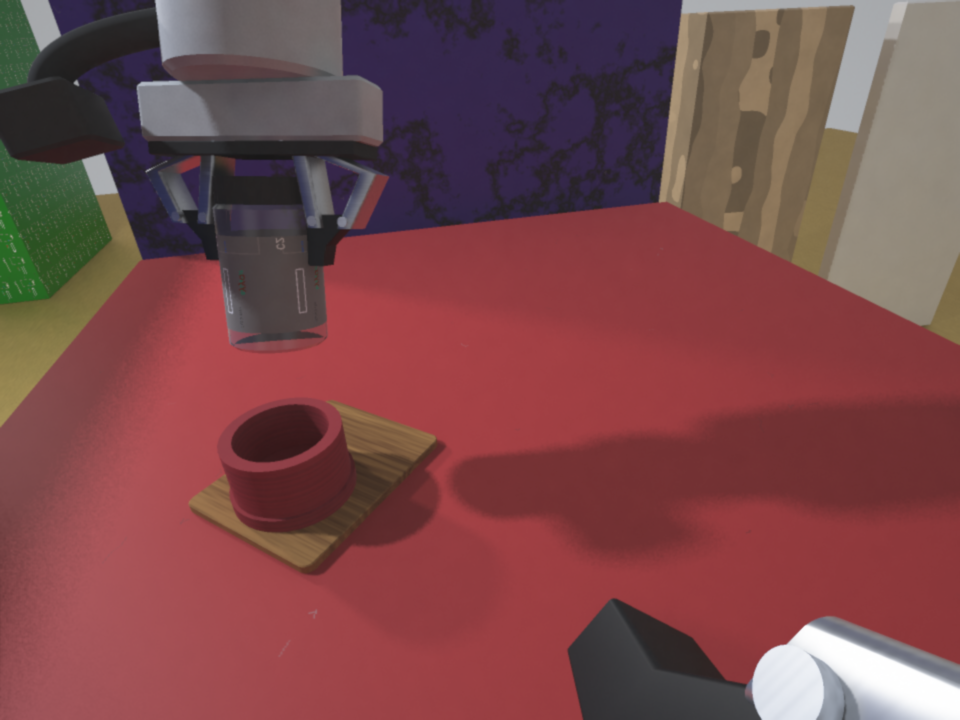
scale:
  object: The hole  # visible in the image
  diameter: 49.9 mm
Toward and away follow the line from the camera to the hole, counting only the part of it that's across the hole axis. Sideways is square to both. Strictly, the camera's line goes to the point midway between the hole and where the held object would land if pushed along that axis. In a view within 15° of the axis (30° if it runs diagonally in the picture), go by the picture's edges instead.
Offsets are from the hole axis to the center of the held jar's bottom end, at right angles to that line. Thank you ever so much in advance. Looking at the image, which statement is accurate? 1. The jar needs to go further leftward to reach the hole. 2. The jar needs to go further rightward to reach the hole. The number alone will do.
1

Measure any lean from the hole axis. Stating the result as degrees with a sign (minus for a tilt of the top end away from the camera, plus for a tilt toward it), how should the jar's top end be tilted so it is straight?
+11.0°

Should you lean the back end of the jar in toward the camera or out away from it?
toward

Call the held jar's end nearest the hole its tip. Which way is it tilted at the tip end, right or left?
left

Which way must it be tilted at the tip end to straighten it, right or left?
right

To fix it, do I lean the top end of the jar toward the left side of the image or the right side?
Left side

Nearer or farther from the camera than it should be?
farther
